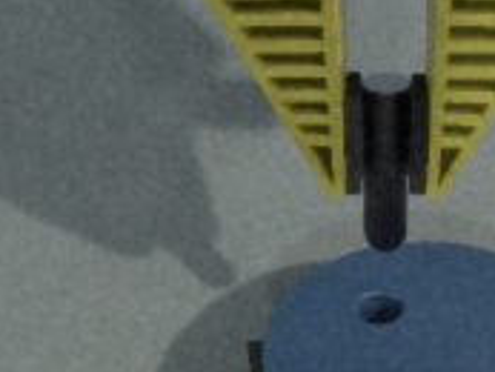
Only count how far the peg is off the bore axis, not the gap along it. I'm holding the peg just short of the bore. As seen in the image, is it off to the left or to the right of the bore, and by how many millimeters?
To the right, 1.0 mm
